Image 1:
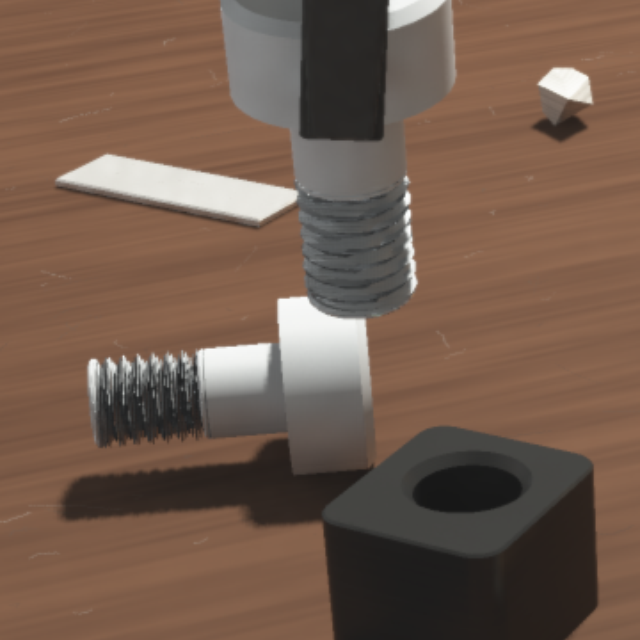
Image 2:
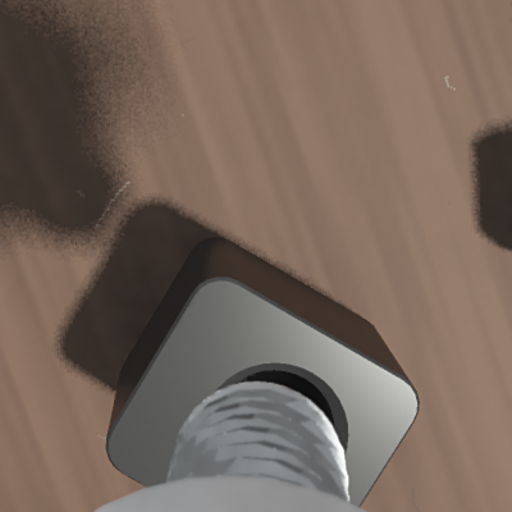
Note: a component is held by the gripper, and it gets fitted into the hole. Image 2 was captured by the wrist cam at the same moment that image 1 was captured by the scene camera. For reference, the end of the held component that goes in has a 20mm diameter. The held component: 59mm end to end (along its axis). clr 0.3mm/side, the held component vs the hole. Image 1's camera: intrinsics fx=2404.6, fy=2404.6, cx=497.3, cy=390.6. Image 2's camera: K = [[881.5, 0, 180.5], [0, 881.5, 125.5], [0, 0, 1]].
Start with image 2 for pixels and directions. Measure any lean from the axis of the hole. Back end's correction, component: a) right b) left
a

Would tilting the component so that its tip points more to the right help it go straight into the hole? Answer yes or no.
no

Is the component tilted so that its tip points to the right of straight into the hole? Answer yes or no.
yes

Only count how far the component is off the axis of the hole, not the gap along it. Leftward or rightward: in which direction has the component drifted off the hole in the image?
Leftward

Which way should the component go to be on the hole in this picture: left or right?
right

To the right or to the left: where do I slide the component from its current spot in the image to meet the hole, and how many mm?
To the right, 2.7 mm

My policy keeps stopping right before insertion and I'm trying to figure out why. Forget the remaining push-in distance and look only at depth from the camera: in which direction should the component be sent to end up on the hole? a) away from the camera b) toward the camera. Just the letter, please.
a

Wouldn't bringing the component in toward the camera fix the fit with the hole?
No

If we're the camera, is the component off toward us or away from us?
toward us
